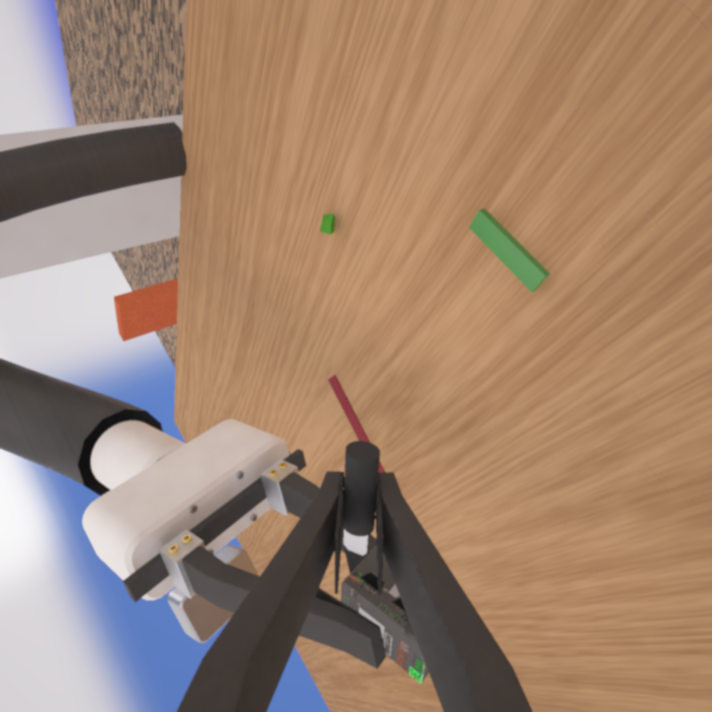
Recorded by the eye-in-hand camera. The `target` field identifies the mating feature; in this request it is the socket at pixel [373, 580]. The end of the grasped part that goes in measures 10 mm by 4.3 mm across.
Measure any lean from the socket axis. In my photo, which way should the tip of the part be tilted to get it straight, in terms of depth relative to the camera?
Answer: Away from the camera
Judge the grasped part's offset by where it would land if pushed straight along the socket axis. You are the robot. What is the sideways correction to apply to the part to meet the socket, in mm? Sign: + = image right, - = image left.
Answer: +7.6 mm
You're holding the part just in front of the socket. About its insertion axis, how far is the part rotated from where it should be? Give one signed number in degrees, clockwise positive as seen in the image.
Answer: -14°
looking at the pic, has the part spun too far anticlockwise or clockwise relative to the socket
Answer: anticlockwise
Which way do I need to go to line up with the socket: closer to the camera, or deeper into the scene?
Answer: Deeper into the scene.
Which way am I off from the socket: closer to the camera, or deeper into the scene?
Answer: Closer to the camera.
